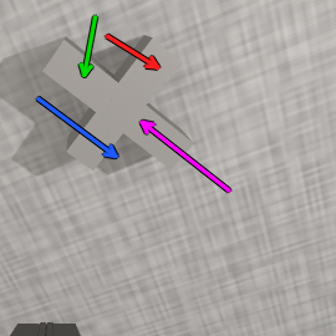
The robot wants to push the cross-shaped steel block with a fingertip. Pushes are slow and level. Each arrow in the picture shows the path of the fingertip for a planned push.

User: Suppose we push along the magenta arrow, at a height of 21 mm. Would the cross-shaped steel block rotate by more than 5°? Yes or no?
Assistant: No
